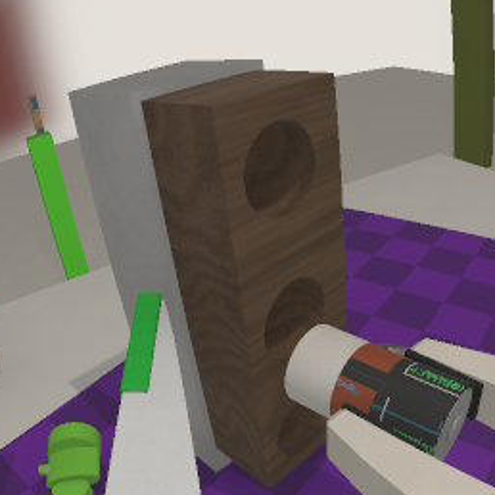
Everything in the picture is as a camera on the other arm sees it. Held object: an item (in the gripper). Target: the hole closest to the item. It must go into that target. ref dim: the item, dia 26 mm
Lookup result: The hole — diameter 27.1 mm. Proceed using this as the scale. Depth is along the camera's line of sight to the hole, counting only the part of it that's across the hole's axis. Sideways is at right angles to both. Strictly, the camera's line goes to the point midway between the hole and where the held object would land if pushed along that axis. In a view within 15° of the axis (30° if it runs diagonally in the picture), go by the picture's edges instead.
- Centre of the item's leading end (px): (310, 362)
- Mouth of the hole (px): (295, 318)
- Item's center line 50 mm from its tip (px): (453, 427)
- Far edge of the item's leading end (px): (327, 369)
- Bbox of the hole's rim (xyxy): [264, 277, 324, 358]
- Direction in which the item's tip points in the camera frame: [-0.71, -0.27, 0.65]
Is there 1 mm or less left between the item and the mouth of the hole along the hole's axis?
No
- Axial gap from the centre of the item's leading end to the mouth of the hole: 5.9 mm
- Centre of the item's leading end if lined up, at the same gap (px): (310, 325)
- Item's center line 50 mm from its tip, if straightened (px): (447, 434)
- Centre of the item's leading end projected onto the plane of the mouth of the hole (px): (296, 354)
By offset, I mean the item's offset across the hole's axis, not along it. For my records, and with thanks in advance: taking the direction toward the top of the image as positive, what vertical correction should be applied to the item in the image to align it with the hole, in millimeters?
+10.0 mm
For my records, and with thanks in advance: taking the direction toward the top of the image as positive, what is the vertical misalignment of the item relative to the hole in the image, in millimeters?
-10.0 mm
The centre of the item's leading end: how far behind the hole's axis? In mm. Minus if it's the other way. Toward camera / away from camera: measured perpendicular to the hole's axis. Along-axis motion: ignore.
+9.6
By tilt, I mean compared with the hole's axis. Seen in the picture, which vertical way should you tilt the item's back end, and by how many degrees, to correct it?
Down, 3°
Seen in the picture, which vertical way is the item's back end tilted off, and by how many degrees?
Up, 3°
